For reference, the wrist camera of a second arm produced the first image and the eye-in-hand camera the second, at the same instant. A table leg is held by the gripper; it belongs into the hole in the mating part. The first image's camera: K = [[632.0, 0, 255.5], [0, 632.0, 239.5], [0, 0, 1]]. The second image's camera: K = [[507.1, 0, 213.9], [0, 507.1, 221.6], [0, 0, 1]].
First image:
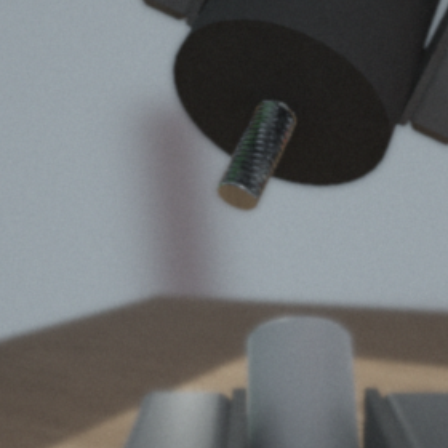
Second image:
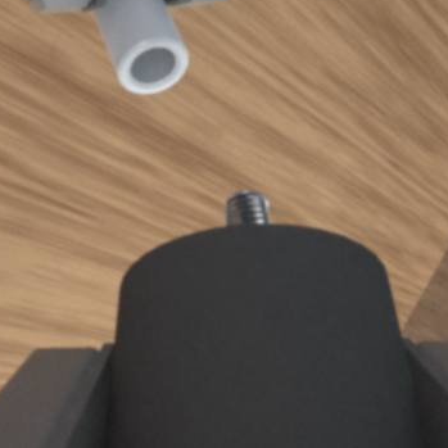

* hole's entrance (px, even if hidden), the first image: [298, 337]
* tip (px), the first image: [236, 198]
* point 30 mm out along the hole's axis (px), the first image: [290, 124]
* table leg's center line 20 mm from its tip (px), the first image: [290, 87]
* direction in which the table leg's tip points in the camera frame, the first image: [-0.37, 0.82, -0.44]
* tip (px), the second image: [246, 202]
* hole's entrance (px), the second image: [154, 68]
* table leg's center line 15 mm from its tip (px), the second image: [252, 300]
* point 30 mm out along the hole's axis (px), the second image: [232, 249]
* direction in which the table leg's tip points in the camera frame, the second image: [-0.01, -0.82, 0.58]
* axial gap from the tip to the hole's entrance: 21.7 mm
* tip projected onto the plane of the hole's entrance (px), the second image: [193, 87]
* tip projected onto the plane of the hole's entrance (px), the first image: [232, 356]
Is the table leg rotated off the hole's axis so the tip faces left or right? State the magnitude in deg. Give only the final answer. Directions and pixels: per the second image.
17° right
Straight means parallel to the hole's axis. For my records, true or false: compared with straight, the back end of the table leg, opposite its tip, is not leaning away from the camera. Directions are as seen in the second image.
True
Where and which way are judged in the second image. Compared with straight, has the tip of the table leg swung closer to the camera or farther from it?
farther
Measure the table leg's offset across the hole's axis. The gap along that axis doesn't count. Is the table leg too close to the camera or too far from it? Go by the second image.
Too far
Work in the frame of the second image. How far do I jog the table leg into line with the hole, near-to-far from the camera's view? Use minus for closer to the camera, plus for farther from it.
-7.4 mm
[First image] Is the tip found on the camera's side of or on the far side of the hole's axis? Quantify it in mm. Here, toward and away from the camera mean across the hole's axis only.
4.6 mm to the far side
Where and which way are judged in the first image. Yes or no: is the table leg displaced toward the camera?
No
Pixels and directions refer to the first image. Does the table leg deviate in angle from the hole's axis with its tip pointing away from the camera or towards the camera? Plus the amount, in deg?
4° away
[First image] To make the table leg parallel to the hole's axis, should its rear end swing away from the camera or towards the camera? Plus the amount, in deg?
4° away
